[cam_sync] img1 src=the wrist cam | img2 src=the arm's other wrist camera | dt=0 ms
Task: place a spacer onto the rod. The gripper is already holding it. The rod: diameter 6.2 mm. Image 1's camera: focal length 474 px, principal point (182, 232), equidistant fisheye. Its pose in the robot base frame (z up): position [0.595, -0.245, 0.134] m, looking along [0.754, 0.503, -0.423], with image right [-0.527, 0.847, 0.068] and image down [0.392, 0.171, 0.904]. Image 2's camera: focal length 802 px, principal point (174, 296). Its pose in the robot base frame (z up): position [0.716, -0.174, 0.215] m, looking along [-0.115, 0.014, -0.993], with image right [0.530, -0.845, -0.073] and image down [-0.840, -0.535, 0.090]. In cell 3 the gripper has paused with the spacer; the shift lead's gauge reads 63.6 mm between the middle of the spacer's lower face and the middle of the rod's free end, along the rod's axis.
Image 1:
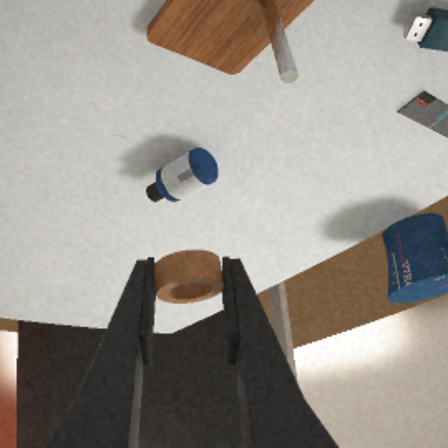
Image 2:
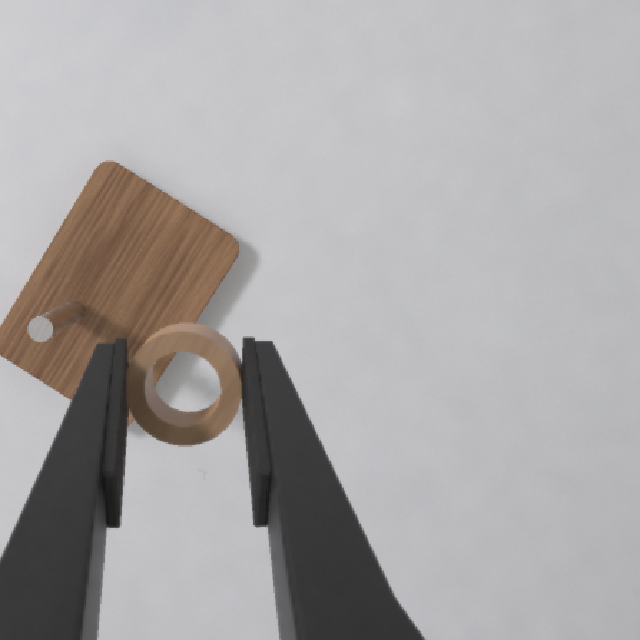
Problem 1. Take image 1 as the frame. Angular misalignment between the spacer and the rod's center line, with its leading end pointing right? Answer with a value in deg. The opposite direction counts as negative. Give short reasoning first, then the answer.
Leading end at (186, 264)
10 mm back along its center line: (191, 299)
If it were straight, that would be at (189, 300)
The difference has a component of 2.6 px right
At about 3.9 px/mm, that's 2.6 / 3.9 = 0.7 mm
Its rear end leans asin(0.7 / 10) = 4° that way, so its leading end points left
=> -4
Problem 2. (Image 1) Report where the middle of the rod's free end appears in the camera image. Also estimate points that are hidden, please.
(289, 76)
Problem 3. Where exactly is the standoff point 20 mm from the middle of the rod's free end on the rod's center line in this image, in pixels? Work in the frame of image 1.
(301, 123)
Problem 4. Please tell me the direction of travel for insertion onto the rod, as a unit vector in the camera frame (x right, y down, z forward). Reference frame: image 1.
[-0.07, -0.90, 0.42]
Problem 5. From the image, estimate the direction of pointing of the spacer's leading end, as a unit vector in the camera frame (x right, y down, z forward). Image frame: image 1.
[-0.13, -0.87, 0.47]
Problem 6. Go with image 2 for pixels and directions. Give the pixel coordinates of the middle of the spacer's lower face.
(188, 376)
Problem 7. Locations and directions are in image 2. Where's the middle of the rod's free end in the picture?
(40, 329)
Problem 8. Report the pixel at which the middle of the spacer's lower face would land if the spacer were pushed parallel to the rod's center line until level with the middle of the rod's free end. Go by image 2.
(203, 325)
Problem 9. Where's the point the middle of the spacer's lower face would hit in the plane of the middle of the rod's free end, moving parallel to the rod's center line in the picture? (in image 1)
(172, 82)
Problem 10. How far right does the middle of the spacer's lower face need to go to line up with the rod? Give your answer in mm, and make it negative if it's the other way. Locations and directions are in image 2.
-39.3
